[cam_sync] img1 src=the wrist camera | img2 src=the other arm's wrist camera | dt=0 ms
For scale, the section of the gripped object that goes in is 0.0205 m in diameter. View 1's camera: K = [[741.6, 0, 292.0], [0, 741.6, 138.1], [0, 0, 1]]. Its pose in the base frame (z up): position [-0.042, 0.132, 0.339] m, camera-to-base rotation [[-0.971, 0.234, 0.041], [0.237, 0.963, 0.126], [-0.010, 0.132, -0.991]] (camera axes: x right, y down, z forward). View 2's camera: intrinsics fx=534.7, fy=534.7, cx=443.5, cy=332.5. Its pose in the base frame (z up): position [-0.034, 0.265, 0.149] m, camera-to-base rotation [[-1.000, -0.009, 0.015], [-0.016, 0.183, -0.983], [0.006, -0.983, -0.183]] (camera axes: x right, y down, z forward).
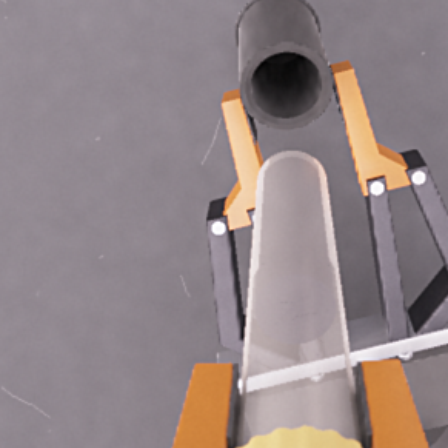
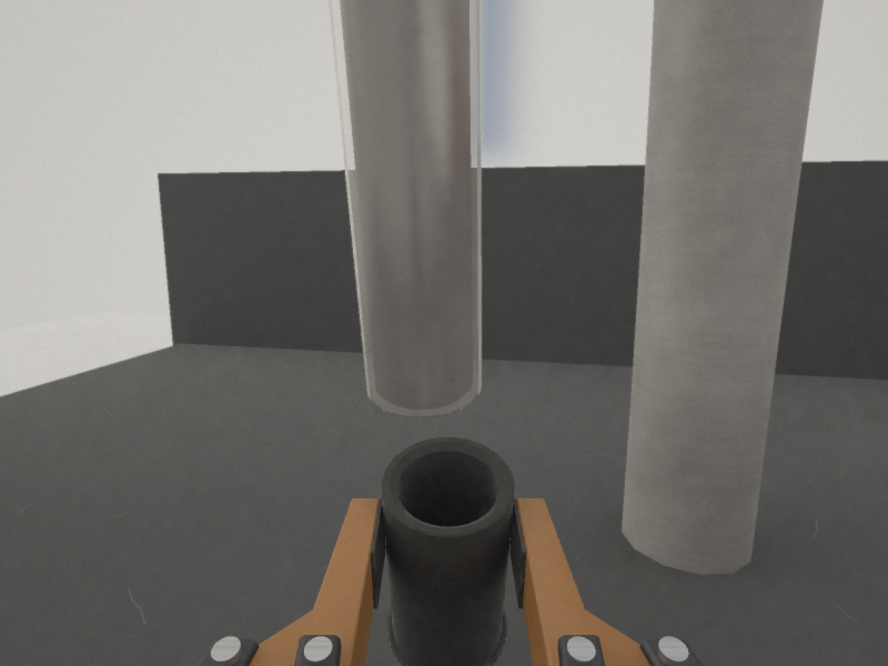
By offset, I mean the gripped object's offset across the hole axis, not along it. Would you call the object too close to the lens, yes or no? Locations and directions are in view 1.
No

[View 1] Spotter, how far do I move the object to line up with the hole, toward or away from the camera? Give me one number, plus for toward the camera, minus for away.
+14.5 mm

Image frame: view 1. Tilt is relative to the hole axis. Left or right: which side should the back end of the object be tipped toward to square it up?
Right

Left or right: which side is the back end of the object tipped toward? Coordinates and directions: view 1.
Left

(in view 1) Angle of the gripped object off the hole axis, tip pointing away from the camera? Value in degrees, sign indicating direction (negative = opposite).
6

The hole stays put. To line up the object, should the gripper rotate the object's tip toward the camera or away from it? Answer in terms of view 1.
Rotate the tip 6° toward the camera.
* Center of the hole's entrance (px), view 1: (286, 87)
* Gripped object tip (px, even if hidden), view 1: (291, 181)
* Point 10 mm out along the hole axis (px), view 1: (288, 99)
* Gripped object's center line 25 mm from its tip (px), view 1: (292, 219)
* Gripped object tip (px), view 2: (424, 390)
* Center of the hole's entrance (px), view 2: (447, 480)
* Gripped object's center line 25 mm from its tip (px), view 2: (417, 255)
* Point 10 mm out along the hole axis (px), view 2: (448, 448)
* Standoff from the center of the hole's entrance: 36.8 mm
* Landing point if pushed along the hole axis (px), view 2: (427, 529)
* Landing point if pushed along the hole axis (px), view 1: (284, 127)
